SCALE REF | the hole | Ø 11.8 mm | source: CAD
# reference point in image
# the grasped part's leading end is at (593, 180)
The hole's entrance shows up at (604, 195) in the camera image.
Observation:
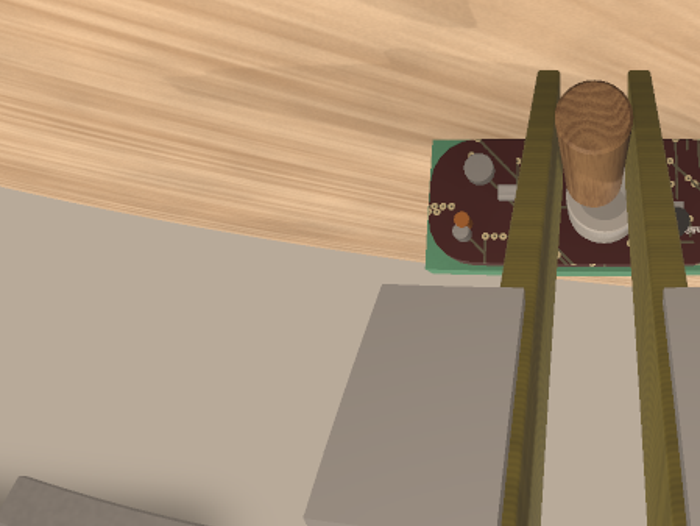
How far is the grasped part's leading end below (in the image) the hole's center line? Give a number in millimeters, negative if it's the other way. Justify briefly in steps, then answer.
Leading end at (593, 180), hole at (604, 195)
Gap along the axis ≈ 22.6 mm
Pushed straight in, it lands at (593, 205)
Its miss has a component of 10.0 px down in the image
Scale that way ≈ 4.25 px/mm
Offset = 10.0 / 4.25 = 2.4 mm
So: 2.4

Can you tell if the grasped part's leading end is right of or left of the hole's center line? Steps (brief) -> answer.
Leading end at (593, 180), hole at (604, 195)
Gap along the axis ≈ 22.6 mm
Pushed straight in, it lands at (593, 205)
Its miss has a component of 10.8 px left
Scale that way ≈ 4.36 px/mm
Offset = 10.8 / 4.36 = 2.5 mm
So: Left

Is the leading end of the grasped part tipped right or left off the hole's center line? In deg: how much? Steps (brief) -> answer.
Leading end at (593, 180)
30 mm back along its center line: (594, 138)
If it were straight, that would be at (593, 132)
The difference has a component of 0.3 px right
At about 6.38 px/mm, that's 0.3 / 6.38 = 0.0 mm
Its tail end leans asin(0.0 / 30) = 0° that way
So: 0°

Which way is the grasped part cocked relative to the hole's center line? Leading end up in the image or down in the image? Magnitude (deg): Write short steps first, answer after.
Leading end at (593, 180)
30 mm back along its center line: (594, 138)
If it were straight, that would be at (593, 132)
The difference has a component of 6.8 px down in the image
At about 6.06 px/mm, that's 6.8 / 6.06 = 1.1 mm
Its tail end leans asin(1.1 / 30) = 2° that way, so its leading end points up in the image
So: Up, 2°

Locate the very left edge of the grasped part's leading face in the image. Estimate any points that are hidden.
(568, 180)

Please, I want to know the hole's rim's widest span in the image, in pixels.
51 px

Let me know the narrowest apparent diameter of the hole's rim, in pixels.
49 px

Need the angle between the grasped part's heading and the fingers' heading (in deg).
44°
